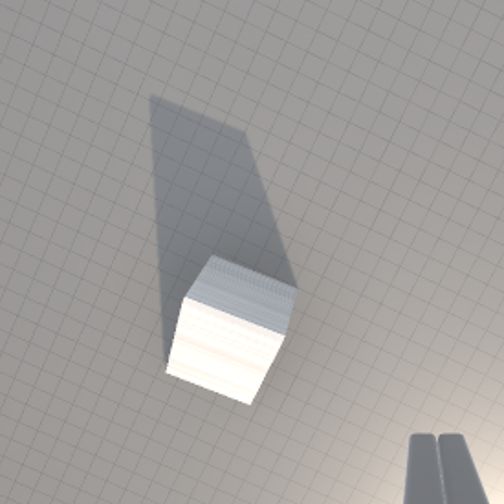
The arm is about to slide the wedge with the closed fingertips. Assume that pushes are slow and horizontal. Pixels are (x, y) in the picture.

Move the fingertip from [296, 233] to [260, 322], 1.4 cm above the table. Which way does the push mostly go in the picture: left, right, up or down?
down

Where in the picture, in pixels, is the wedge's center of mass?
[231, 328]

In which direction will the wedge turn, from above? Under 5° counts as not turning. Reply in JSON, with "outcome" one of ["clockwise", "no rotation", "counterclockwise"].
{"outcome": "clockwise"}
